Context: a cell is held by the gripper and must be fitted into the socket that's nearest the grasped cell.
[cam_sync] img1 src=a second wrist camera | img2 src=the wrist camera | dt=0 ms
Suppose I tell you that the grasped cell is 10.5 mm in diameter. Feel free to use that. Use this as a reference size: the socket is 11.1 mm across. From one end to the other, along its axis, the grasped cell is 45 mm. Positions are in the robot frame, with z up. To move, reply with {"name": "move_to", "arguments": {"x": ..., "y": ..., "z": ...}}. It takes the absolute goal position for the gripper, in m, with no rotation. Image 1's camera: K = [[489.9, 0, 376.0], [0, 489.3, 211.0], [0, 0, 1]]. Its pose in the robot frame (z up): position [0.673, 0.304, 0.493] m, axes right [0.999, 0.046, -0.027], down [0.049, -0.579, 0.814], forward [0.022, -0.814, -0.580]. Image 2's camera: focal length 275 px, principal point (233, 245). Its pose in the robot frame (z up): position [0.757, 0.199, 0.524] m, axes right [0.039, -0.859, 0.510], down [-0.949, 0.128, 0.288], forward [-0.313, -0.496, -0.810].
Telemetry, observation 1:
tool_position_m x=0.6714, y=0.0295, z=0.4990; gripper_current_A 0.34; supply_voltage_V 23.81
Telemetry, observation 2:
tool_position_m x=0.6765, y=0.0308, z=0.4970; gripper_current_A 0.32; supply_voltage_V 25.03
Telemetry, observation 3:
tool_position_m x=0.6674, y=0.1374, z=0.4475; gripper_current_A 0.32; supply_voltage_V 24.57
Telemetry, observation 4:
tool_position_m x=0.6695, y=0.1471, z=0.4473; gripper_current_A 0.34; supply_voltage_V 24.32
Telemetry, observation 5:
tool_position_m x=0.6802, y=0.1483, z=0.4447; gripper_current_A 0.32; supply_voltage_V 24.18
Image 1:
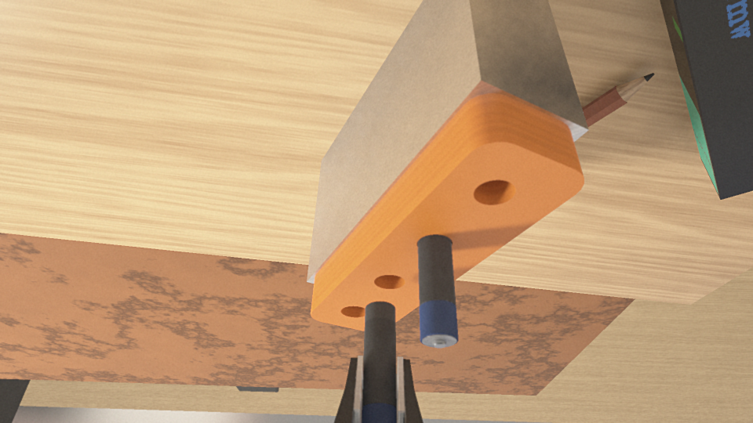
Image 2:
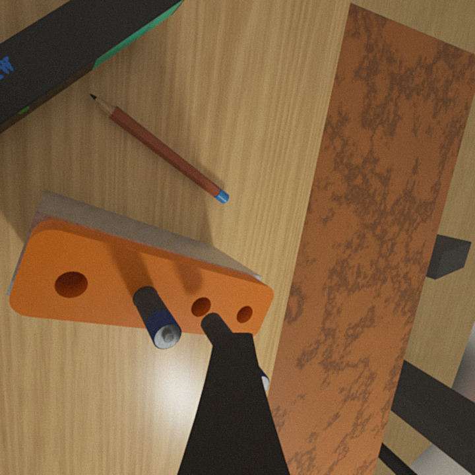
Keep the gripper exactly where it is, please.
{"name": "move_to", "arguments": {"x": 0.6802, "y": 0.1483, "z": 0.4447}}
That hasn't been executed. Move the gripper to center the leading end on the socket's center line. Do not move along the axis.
{"name": "move_to", "arguments": {"x": 0.6832, "y": 0.1488, "z": 0.4447}}
